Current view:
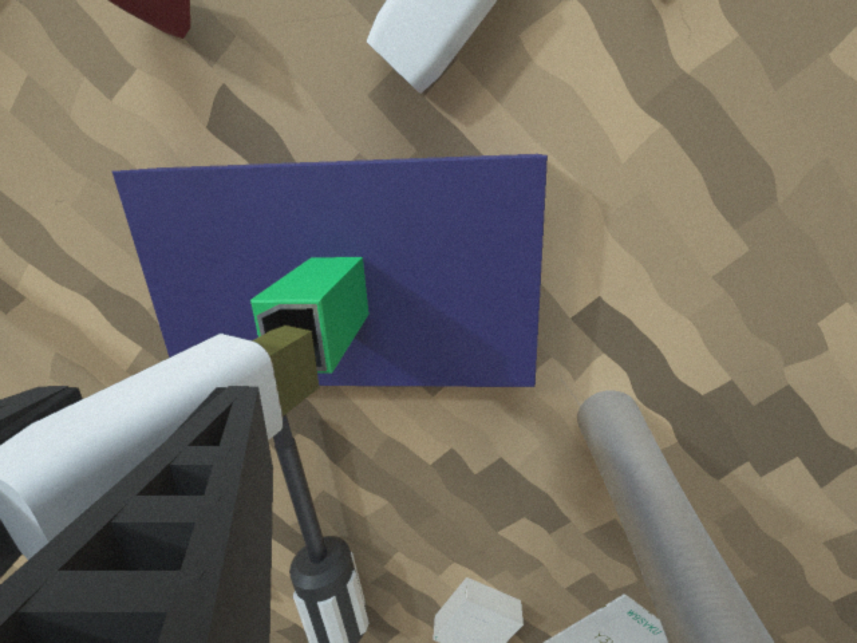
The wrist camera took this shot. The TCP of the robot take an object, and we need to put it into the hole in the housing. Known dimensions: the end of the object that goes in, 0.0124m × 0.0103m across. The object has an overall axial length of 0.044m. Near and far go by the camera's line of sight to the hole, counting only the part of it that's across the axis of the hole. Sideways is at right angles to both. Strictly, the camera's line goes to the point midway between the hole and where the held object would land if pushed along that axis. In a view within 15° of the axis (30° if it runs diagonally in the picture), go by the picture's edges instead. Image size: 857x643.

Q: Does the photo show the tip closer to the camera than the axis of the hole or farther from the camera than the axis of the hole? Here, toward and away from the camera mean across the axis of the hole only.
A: Farther
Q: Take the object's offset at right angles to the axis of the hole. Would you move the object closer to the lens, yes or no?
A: Yes
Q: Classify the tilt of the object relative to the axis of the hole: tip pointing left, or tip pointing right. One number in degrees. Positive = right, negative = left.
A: 13
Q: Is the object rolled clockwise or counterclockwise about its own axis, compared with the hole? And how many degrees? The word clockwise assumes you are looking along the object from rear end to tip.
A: Clockwise, 2°
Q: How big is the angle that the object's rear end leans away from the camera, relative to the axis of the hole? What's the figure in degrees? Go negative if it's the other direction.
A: 15
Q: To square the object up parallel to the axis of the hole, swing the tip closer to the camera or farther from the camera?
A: Farther
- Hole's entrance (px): (291, 338)
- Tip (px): (295, 354)
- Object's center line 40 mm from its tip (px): (62, 502)
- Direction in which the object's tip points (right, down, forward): [0.41, -0.38, 0.83]
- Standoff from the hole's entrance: 2.0 mm
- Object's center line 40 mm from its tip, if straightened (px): (156, 518)
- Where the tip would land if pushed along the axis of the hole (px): (299, 350)
